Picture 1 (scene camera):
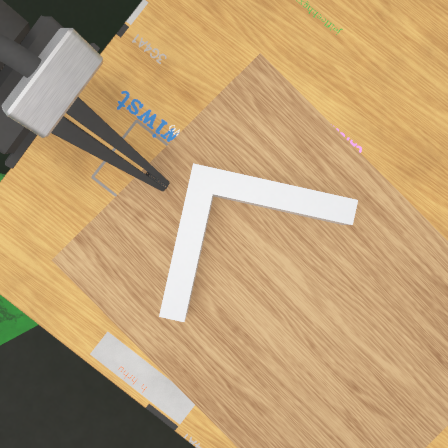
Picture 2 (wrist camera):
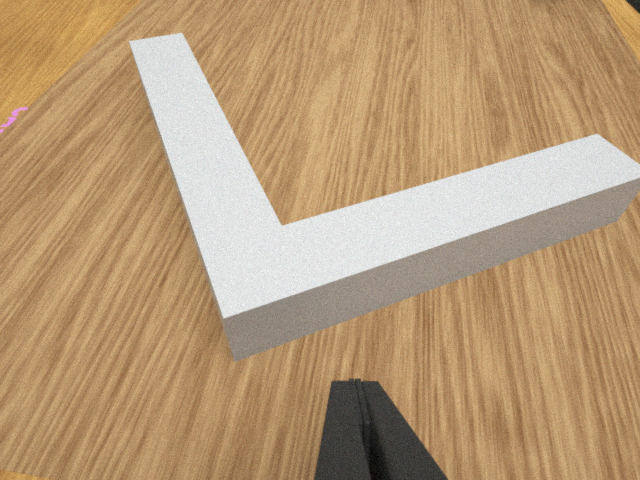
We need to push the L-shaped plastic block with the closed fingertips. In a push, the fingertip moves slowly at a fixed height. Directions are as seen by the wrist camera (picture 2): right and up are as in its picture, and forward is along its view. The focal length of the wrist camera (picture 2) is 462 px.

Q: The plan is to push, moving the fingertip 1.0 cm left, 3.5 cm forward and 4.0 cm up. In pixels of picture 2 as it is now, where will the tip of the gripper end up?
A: (318, 247)

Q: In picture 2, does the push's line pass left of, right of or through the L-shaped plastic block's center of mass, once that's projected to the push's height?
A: Through it

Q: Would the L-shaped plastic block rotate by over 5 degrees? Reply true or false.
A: false
